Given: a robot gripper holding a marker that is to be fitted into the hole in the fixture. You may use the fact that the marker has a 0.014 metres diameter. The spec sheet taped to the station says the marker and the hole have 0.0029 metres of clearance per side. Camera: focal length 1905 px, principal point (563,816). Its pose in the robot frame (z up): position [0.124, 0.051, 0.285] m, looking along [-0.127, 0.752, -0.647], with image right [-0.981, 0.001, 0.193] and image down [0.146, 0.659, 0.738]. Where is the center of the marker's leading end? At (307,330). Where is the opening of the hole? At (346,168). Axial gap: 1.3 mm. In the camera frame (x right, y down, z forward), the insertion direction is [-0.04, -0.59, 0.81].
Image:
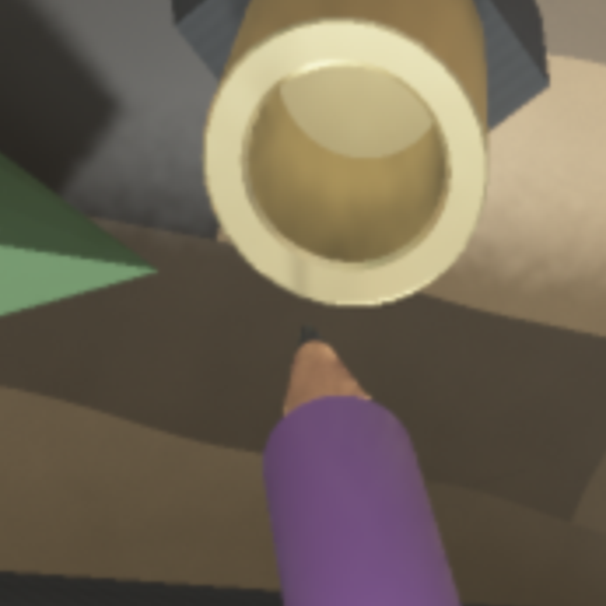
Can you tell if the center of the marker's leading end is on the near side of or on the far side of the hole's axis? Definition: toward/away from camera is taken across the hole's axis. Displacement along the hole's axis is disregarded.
Far side
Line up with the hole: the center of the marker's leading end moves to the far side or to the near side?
Near side
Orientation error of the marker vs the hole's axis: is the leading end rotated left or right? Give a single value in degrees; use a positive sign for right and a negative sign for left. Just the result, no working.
-9
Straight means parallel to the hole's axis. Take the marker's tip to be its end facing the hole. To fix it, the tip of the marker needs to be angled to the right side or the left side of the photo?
It needs to be angled to the right side.
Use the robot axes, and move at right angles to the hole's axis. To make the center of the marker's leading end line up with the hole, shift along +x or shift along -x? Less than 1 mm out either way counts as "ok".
-x
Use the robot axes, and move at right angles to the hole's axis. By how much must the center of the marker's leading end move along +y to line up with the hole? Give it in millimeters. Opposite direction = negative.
-16.0
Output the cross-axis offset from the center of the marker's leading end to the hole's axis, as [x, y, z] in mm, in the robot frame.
[-5.7, -16.0, -2.8]
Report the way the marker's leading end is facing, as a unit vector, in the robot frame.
[0.01, 0.20, -0.98]
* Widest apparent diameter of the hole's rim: 203 px
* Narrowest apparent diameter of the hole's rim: 191 px
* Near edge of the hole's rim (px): (363,69)
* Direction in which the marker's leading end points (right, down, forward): [-0.20, -0.59, 0.78]
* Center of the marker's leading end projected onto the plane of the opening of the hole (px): (308,326)
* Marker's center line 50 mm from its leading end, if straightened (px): (267,558)
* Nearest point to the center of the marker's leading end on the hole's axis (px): (345,172)
